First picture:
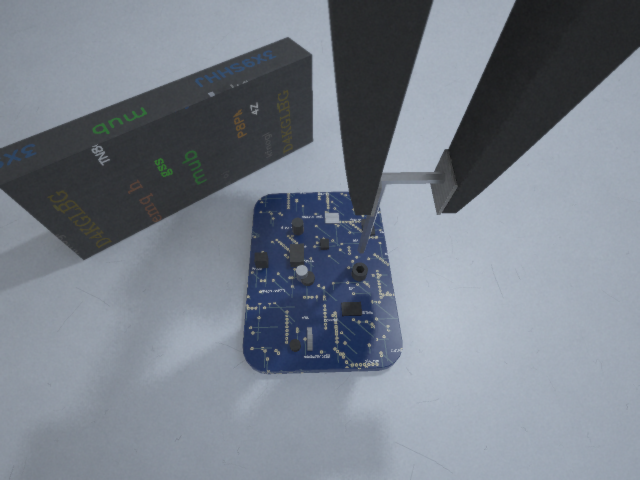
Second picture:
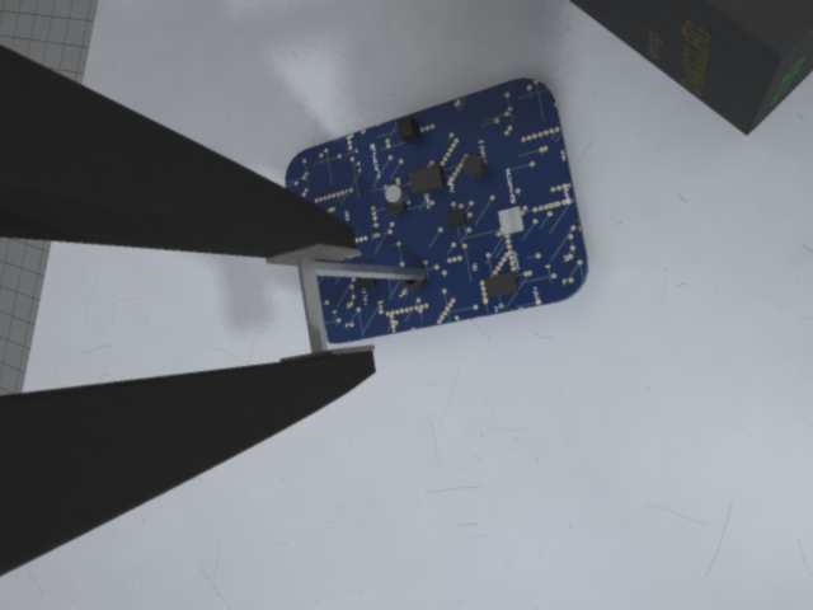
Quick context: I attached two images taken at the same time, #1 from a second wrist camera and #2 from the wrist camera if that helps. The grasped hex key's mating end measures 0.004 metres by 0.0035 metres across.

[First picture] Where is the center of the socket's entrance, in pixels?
(360, 269)
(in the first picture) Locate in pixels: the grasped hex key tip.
(361, 250)
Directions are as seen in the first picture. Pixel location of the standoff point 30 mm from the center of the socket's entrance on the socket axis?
(367, 236)
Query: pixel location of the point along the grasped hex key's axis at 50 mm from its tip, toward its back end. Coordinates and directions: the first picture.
(378, 193)
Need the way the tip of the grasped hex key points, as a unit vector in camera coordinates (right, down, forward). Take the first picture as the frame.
[0.00, 0.44, 0.90]
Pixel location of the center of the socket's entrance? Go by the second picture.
(410, 278)
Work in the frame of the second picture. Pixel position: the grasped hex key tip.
(421, 274)
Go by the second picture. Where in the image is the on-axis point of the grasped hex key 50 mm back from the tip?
(328, 268)
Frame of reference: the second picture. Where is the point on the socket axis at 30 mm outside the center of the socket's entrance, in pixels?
(371, 272)
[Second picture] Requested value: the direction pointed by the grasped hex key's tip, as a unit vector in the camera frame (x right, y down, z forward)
[0.48, -0.01, 0.87]
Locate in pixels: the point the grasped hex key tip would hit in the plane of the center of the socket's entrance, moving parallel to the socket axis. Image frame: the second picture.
(429, 275)
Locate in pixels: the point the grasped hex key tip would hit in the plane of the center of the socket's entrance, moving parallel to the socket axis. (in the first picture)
(359, 257)
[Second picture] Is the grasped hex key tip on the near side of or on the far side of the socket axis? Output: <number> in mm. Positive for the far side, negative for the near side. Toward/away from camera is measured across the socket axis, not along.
-6.5
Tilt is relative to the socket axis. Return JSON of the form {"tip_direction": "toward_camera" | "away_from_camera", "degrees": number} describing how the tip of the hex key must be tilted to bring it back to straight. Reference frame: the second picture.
{"tip_direction": "away_from_camera", "degrees": 6}
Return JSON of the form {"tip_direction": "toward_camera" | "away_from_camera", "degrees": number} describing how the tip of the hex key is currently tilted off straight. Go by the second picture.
{"tip_direction": "toward_camera", "degrees": 6}
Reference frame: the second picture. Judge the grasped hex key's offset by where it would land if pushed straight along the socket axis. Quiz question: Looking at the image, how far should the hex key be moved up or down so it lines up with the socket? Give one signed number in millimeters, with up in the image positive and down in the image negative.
-1.9 mm
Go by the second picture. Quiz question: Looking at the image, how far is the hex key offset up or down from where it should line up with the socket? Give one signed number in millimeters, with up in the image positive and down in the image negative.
+1.9 mm
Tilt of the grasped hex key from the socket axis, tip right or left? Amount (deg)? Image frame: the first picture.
left, 2°
